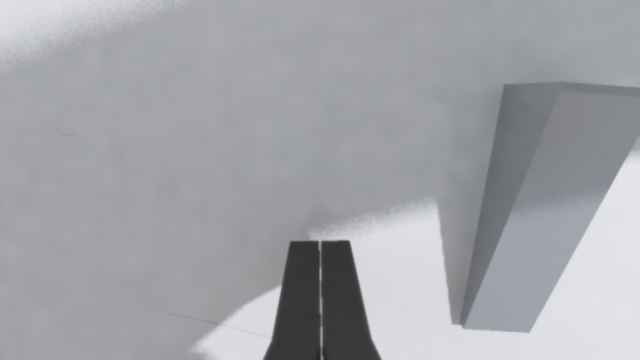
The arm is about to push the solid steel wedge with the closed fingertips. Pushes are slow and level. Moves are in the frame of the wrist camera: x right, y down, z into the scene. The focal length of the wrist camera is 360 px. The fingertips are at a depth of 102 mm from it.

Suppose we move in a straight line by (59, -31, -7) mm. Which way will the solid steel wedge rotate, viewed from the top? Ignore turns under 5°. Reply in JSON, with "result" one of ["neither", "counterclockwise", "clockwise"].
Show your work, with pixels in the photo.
The push goes from (320, 259) to (544, 145).
In the photo, it goes mostly right.
The center of mass is at (538, 191). Projected to the push's height, it's at (545, 194).
The push's line passes above the center of mass.
Pushing right, above the center of mass, turns it clockwise.
Answer: {"result": "clockwise"}
